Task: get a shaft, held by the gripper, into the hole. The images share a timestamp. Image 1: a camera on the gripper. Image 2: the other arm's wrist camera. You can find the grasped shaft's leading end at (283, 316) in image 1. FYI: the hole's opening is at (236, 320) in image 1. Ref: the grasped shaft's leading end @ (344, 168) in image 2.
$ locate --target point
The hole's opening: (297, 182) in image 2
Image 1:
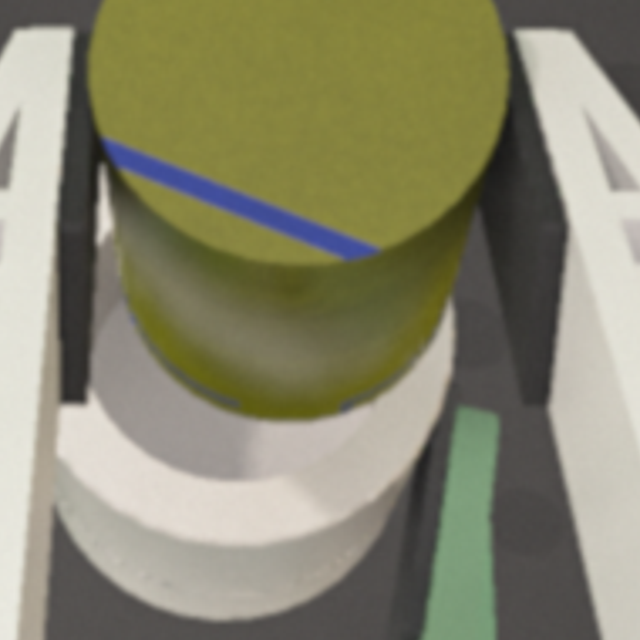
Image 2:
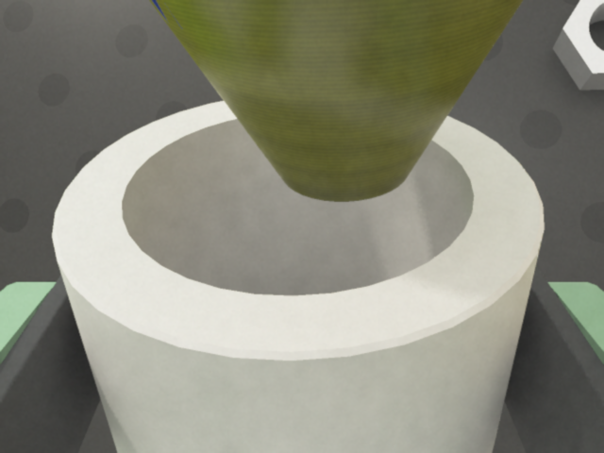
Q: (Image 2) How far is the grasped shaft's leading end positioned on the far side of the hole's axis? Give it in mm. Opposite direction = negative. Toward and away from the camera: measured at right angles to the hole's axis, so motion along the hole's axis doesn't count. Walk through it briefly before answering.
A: Image 2: tip at (344, 168), hole at (297, 182)
Image 1: tip at (283, 316), hole at (236, 320)
Let g be the gap along the axis, d the offset away from image 2's camera, and s the offset to the right in image 2
s ≈ 4.5 mm
In image 2 it looks 1.2 mm out along the axis: 0.86 g + 0.51 d - 0.02 s = 1.2
In image 1 it looks 0.8 mm out along the axis: 0.27 g + 0.95 d - 0.12 s = 0.8
Solving: g = 0.8 mm, d = 1.2 mm
So: 1.2
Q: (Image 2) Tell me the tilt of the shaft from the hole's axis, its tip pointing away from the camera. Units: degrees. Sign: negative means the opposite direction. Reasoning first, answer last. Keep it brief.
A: If it were straight, the shaft would be seen about 61° from end-on
It's seen about 62° from end-on
Its back end leans 62 - 61 = 1° further from the camera, so its tip points nearer to the camera
So: -1
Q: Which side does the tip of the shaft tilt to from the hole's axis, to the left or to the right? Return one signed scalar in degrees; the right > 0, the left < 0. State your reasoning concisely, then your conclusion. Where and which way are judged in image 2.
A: Tip at (344, 168)
10 mm back along its center line: (341, 65)
If it were straight, that would be at (346, 66)
The difference has a component of 4.2 px to the left
At about 11.67 px/mm, that's 4.2 / 11.67 = 0.4 mm
Its back end leans asin(0.4 / 10) = 2° that way, so its tip points to the right
So: 2
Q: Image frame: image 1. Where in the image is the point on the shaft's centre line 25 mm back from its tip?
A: (288, 233)
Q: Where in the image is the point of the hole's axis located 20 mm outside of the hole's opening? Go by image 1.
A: (243, 260)
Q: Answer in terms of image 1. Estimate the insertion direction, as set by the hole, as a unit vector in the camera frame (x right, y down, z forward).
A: [-0.03, 0.46, 0.89]
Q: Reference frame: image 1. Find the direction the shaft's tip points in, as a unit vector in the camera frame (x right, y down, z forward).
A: [0.00, 0.48, 0.88]
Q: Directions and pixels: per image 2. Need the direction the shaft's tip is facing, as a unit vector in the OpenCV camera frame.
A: [0.06, 0.83, 0.55]
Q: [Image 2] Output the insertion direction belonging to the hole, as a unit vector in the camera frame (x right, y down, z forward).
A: [0.03, 0.82, 0.57]
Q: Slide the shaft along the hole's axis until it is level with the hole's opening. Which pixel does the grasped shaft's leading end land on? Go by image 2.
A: (344, 175)
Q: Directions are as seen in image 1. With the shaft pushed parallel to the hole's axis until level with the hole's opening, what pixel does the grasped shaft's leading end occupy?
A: (282, 319)
